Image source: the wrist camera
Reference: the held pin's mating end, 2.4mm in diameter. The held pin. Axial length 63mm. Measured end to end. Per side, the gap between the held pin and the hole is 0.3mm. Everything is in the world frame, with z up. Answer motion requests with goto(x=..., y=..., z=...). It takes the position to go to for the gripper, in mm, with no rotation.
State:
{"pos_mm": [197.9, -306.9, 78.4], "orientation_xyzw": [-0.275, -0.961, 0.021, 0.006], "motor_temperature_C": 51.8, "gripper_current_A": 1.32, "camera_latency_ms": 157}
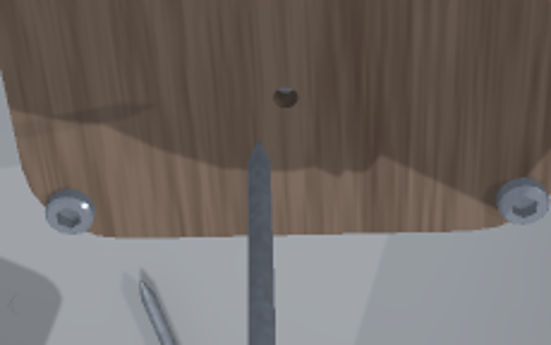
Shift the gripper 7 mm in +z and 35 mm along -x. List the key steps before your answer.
Now at [197.9, -306.9, 78.4]
Move by [-35.0, 0.0, 7.0]
x: 197.9 - 35.0 = 162.9
y: -306.9 + 0.0 = -306.9
z: 78.4 + 7.0 = 85.4
Answer: goto(x=162.9, y=-306.9, z=85.4)

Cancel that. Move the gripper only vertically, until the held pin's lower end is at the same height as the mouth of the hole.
goto(x=197.9, y=-306.9, z=67.6)
